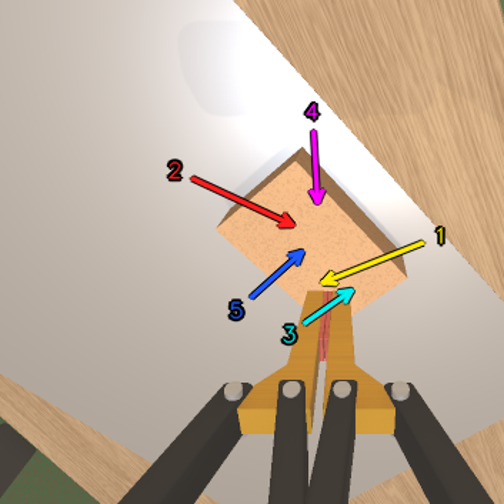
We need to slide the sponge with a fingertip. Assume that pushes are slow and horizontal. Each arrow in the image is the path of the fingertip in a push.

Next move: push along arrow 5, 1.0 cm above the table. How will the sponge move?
It slides along with almost no turn.
